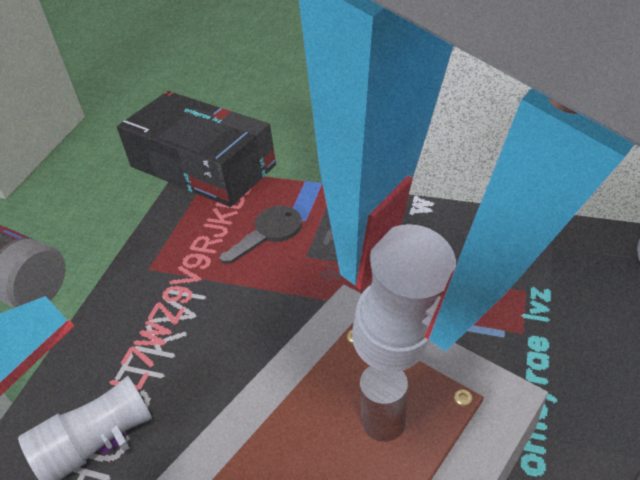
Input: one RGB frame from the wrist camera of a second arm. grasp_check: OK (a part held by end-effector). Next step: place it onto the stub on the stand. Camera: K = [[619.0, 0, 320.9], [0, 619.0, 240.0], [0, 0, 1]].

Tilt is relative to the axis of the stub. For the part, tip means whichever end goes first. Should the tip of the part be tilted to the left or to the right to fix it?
The tip should be tilted to the right.
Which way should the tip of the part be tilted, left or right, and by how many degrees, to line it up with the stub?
Right, 7 degrees
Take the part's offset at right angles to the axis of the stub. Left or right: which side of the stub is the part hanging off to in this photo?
right
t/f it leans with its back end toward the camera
true
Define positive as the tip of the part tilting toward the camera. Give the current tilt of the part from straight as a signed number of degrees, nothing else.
-13
